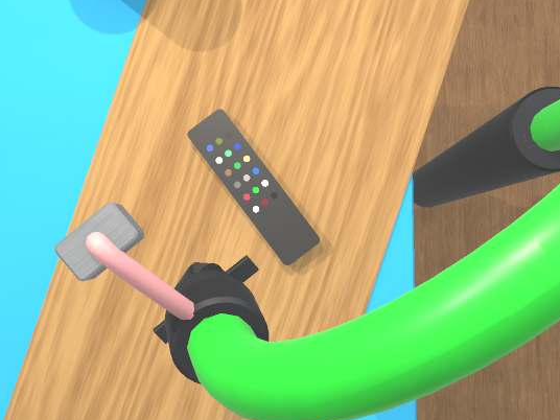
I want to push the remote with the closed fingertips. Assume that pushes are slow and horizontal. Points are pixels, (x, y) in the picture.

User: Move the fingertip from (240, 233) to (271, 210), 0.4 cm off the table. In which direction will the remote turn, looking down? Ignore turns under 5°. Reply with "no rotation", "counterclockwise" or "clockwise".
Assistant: counterclockwise
